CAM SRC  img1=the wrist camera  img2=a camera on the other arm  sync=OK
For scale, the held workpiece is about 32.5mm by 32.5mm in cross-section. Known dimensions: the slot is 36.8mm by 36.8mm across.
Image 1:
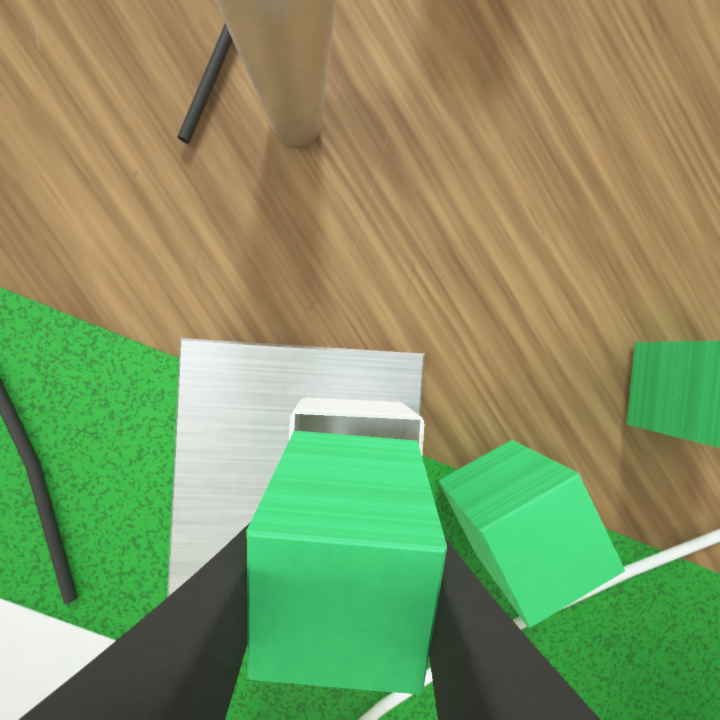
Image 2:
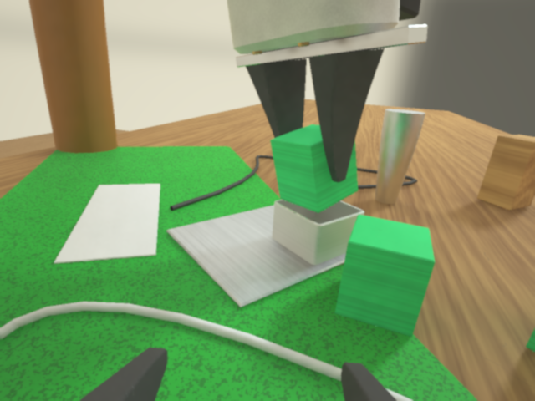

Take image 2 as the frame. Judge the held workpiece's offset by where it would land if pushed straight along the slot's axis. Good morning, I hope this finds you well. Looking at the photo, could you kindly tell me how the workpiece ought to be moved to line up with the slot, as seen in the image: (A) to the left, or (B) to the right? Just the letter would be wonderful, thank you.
B

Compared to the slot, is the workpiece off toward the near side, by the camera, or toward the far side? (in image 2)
Toward the far side, 1 mm.

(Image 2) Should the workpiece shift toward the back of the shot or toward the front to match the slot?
Toward the front

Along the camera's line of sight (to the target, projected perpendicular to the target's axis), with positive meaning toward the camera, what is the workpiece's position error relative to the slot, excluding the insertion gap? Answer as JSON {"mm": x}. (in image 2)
{"mm": -1}

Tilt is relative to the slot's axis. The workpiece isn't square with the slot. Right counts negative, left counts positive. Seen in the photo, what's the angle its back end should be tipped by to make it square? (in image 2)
-12.7°

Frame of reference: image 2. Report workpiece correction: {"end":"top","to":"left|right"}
{"end":"top","to":"right"}

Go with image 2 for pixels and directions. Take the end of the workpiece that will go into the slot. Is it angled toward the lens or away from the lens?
Away from the lens
